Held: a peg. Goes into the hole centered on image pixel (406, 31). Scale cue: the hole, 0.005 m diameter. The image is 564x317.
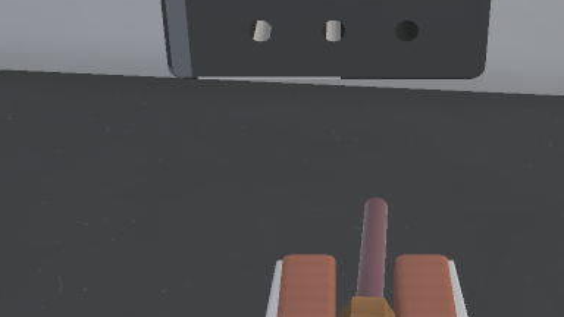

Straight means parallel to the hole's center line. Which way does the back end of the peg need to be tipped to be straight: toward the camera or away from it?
The back end needs to be tipped away from the camera.
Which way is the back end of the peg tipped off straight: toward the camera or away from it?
The back end is tipped toward the camera.
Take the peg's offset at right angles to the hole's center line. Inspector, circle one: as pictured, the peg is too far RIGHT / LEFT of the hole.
Left
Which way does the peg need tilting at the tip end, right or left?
Left
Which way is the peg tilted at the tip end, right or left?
Right
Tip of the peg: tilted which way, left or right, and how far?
4° to the right
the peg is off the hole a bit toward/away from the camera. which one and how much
away, 28 mm
